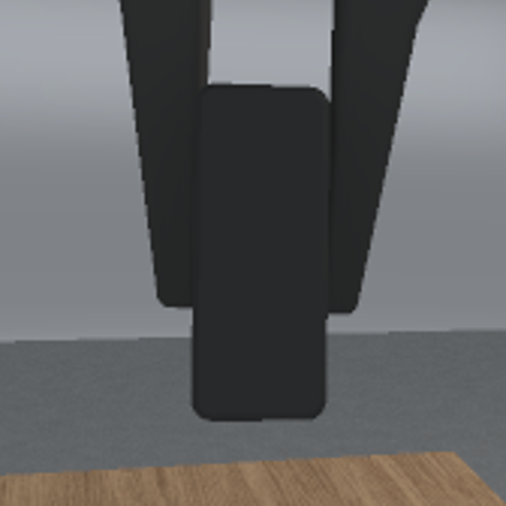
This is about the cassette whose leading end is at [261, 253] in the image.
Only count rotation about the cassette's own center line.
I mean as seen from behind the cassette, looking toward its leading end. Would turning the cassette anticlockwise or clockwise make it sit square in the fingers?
Anticlockwise
